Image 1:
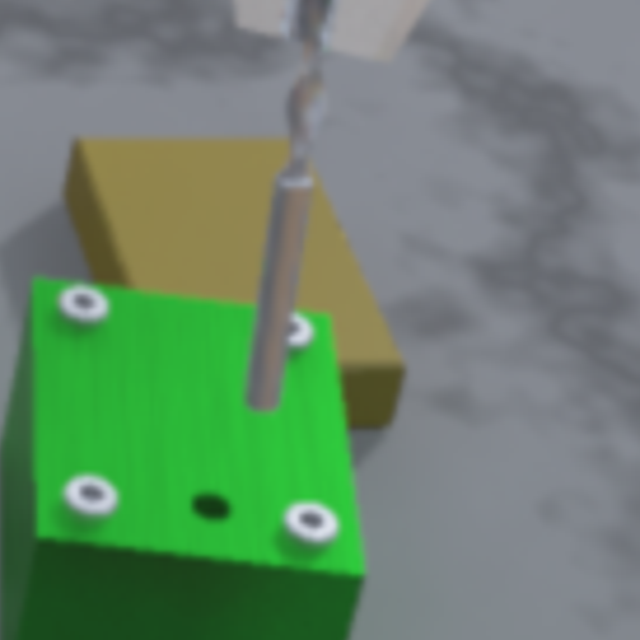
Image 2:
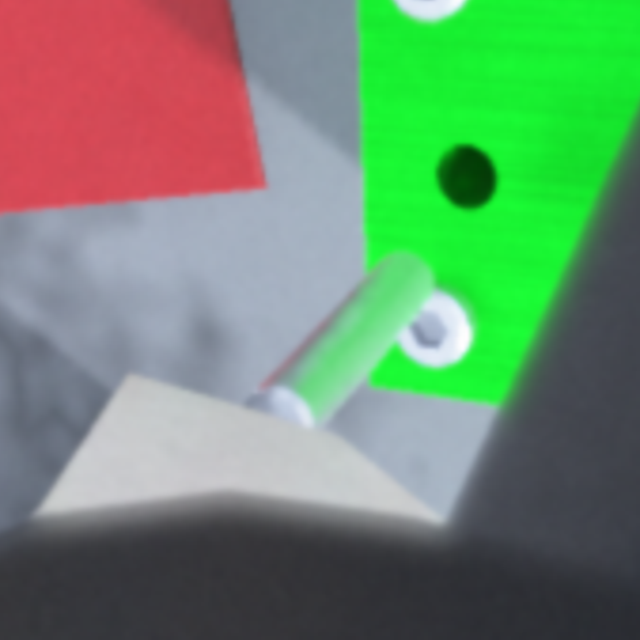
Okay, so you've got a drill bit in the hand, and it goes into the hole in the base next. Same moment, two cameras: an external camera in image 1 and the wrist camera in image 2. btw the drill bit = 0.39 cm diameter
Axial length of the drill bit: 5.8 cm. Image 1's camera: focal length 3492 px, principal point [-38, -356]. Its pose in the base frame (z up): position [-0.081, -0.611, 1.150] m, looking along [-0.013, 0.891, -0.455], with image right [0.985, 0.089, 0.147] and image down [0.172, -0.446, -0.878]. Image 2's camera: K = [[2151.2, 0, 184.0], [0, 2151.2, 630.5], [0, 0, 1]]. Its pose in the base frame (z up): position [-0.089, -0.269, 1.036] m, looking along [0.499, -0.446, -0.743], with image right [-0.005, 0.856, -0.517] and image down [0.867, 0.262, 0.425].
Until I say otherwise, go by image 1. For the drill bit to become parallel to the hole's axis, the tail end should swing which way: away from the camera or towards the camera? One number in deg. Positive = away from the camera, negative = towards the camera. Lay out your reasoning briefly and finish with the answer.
Leading end at [260, 406]
30 mm back along its center line: [299, 140]
If it were straight, that would be at [316, 171]
The difference has a component of 30.8 px away from the camera
At about 5.63 px/mm, that's 30.8 / 5.63 = 5.5 mm
Its tail end leans asin(5.5 / 30) = 11° that way, so its leading end points towards the camera
Answer: -11

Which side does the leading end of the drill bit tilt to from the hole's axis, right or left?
Right

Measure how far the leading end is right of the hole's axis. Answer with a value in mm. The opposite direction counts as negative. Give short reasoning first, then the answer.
Leading end at [260, 406], hole at [211, 506]
Gap along the axis ≈ 12.6 mm
Pushed straight in, it lands at [237, 499]
Its miss has a component of 24.3 px right
Scale that way ≈ 9.63 px/mm
Offset = 24.3 / 9.63 = 2.5 mm
Answer: 2.5

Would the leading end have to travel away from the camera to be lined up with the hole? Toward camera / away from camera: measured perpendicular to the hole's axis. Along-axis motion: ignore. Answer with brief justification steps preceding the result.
Image 1: leading end at [260, 406], hole at [211, 506]
Image 2: leading end at [404, 281], hole at [466, 177]
Let g be the gap along the axis, d the offset away from image 1's camera, and s the offset to the right in image 1
s ≈ 2.5 mm
In image 1 it looks 11.1 mm out along the axis: 0.77 g + 0.64 d = 11.1
In image 2 it looks 6.4 mm out along the axis: 0.49 g - 0.6 d + 0.63 s = 6.4
Solving: g = 12.6 mm, d = 2.2 mm
Answer: No
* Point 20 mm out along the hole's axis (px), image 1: [246, 356]
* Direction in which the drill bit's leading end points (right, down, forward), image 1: [-0.11, 0.96, 0.28]
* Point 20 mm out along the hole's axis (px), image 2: [323, 268]
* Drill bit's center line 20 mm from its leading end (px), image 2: [308, 387]
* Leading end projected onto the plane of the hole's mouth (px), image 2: [489, 222]
